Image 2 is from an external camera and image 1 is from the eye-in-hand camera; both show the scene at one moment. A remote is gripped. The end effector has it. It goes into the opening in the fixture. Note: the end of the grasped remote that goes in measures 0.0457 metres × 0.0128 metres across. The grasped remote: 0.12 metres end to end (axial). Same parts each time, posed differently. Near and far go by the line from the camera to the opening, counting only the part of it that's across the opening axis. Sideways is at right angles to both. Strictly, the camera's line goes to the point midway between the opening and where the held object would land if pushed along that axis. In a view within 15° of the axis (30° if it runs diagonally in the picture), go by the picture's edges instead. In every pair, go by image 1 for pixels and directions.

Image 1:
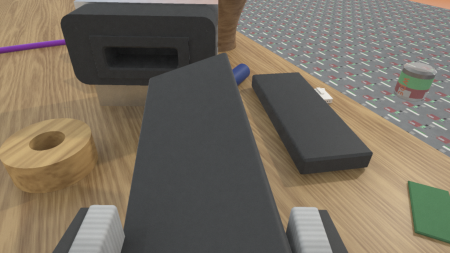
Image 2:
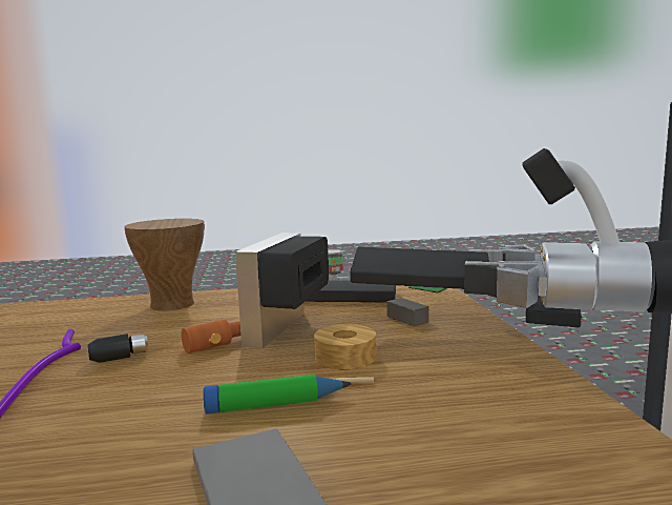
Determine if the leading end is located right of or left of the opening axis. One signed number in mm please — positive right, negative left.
29.9
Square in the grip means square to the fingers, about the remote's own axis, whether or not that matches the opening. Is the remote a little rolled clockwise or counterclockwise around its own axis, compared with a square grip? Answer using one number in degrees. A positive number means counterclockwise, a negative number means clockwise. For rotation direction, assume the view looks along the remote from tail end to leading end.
19
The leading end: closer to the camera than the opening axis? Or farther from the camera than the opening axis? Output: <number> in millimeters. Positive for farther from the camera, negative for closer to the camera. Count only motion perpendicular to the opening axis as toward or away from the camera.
-16.6

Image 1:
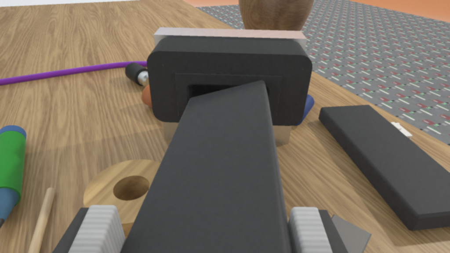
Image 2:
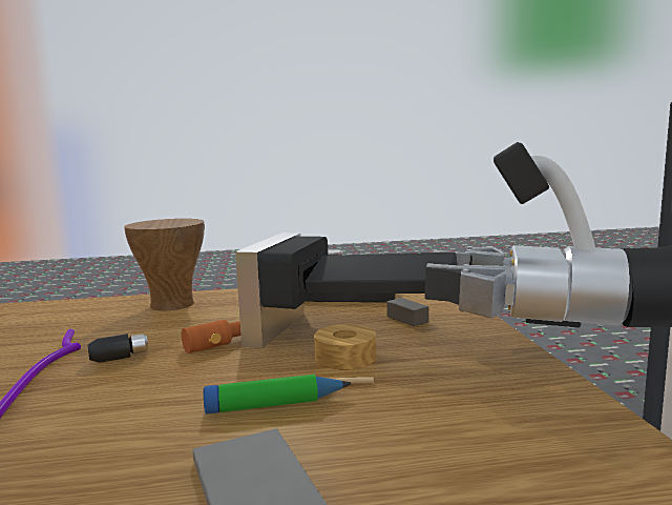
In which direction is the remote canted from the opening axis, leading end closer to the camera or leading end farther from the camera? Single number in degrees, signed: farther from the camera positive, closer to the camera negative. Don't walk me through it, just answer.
4
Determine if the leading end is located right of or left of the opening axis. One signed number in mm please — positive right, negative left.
0.4
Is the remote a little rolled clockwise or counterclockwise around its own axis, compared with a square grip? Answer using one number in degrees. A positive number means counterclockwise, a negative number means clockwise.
18
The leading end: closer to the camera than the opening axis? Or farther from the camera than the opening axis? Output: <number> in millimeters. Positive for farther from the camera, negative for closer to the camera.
0.0

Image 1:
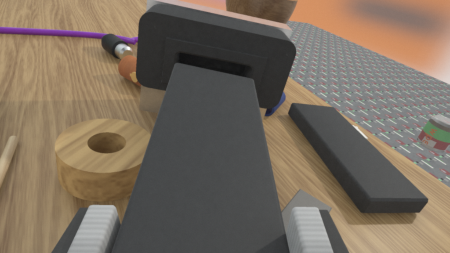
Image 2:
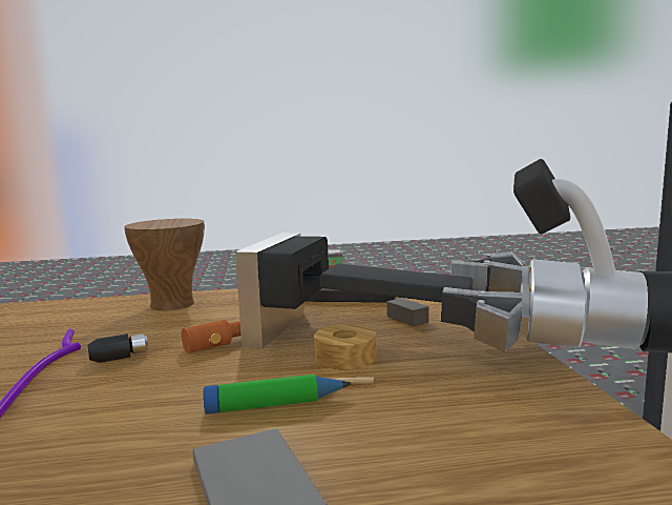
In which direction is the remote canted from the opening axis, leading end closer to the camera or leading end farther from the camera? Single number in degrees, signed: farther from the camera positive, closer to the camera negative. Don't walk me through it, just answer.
-3
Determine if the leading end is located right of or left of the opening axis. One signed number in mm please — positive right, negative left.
-0.2
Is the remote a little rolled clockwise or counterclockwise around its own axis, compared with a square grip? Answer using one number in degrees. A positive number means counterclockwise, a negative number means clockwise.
-12
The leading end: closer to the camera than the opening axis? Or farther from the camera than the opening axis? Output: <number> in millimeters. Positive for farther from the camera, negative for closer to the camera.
0.3

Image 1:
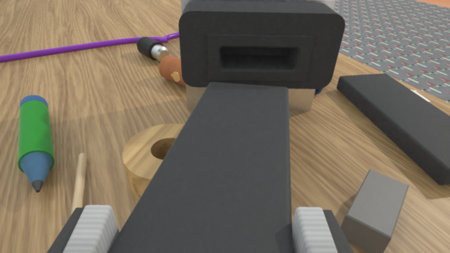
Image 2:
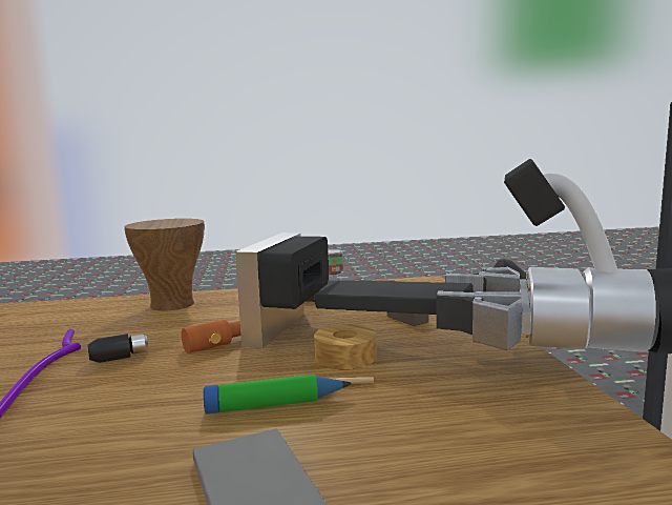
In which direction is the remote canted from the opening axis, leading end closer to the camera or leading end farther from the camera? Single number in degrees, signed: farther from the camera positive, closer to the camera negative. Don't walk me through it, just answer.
7
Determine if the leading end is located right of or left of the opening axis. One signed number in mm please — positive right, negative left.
-10.5
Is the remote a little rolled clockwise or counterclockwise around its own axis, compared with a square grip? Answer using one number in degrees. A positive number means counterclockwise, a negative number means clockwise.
1
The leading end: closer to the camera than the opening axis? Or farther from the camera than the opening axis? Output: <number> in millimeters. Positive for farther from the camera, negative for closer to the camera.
12.9
